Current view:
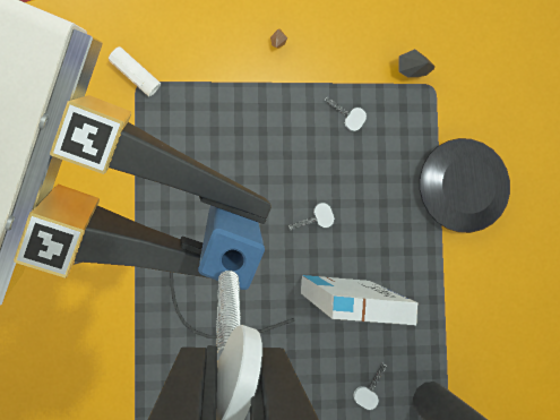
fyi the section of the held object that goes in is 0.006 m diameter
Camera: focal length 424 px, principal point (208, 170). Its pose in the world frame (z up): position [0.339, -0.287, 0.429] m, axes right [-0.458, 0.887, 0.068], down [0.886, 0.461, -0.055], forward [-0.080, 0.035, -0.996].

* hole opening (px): (232, 261)
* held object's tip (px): (228, 278)
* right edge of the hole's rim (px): (243, 261)
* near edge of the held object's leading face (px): (228, 270)
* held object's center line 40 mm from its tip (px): (228, 387)
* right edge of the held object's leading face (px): (238, 278)
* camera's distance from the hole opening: 13.0 cm
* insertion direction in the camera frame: [0.05, -0.17, 0.99]
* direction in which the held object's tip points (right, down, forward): [0.05, -0.32, 0.95]
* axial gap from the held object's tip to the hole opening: 4 mm
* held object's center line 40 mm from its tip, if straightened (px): (228, 361)
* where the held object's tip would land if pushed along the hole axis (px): (228, 273)
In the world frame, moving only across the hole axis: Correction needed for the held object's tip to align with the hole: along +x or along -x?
-x
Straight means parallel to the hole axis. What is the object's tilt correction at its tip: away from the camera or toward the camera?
The tip needs 9° away from the camera.
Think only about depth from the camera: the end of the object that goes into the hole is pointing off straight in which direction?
Toward the camera
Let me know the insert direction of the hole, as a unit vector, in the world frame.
[-0.25, 0.00, -0.97]
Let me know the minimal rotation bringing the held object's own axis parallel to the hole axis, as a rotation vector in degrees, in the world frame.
[4, -8, -1]
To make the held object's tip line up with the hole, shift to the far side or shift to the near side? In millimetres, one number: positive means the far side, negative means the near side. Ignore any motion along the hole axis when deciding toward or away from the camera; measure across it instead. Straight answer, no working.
-4
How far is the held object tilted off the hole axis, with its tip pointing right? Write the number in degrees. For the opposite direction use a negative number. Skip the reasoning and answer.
0
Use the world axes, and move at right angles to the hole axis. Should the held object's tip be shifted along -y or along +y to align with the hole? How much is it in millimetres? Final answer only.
-y, 1 mm
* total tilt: 9°
